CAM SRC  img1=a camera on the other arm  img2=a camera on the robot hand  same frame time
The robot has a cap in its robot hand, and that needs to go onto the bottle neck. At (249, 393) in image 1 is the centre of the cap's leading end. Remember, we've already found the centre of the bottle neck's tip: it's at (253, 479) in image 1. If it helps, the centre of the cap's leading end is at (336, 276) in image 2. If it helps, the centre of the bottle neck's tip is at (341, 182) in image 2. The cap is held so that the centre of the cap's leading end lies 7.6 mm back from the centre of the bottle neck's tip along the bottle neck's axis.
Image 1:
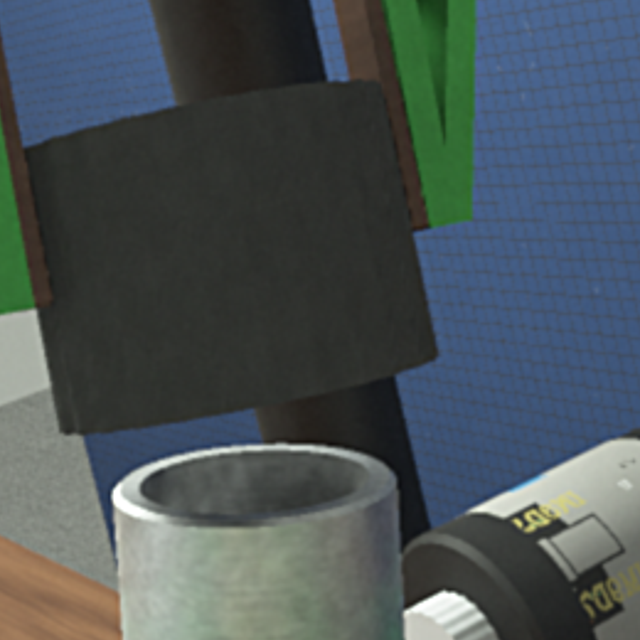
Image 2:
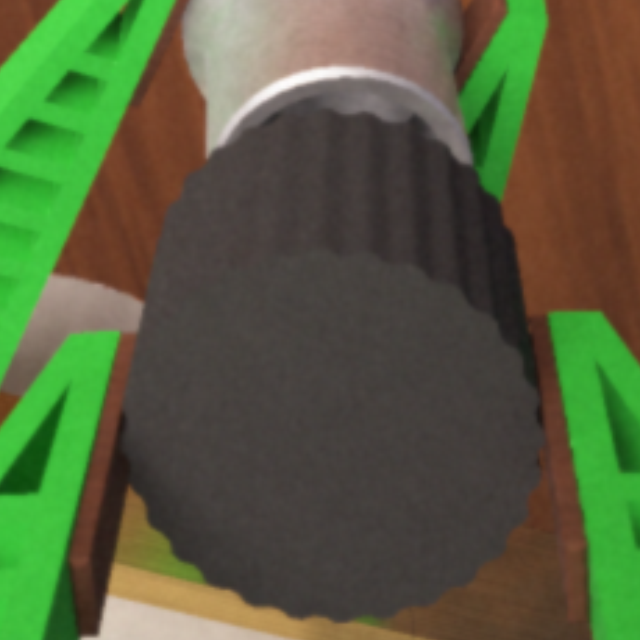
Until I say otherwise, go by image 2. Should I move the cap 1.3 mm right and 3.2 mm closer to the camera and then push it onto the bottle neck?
Not yet. Swing the cap's back end 4.1° right and 10.6° farther from the camera, pivoting on its leading end. Then make that move, and push it straight on.
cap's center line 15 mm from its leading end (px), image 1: (209, 198)
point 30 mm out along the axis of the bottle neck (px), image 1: (229, 95)
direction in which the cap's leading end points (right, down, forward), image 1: [0.20, 0.98, -0.08]
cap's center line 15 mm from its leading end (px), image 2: (332, 389)
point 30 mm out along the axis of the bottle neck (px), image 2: (374, 466)
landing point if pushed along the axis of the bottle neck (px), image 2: (329, 214)
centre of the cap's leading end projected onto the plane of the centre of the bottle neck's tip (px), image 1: (255, 491)
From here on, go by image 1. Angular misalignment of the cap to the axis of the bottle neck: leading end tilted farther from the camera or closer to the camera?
closer
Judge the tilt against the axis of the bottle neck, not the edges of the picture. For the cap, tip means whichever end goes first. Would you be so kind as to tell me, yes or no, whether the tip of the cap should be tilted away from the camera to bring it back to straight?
Yes
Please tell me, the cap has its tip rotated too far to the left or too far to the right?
Too far to the right.
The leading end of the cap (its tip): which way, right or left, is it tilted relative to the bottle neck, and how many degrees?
Right, 7.9°
